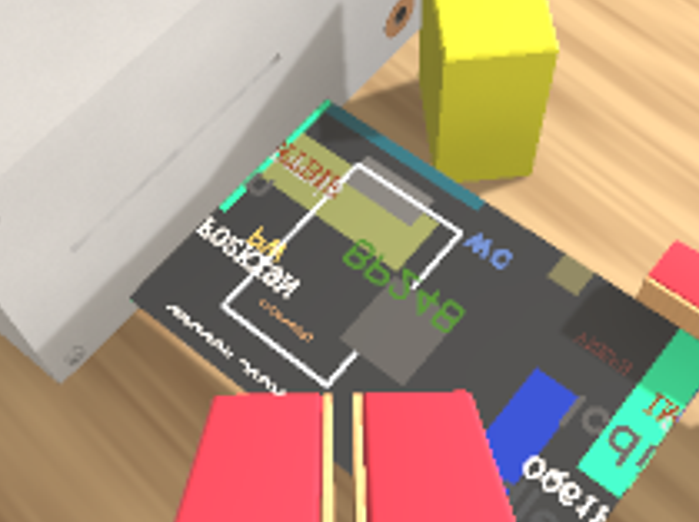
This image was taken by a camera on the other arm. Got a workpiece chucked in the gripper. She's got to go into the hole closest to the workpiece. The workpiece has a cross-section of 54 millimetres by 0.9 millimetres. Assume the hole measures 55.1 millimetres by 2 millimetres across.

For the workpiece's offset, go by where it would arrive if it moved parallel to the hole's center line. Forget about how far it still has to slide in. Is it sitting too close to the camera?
No
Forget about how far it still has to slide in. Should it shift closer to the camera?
Yes
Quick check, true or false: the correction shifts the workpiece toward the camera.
True
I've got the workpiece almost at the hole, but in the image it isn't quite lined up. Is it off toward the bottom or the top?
bottom
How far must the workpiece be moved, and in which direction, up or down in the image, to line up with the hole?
1 mm up
